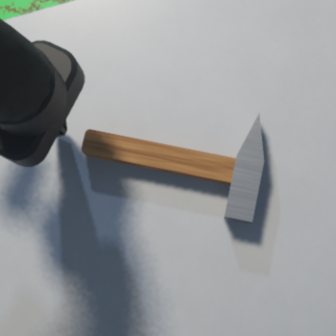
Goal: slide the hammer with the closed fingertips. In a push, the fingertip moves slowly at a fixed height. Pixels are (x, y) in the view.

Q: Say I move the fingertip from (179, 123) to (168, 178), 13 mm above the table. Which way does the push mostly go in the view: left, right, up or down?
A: down

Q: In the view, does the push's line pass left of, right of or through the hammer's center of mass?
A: Left of it

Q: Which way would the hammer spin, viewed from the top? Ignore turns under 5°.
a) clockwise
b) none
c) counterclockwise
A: c
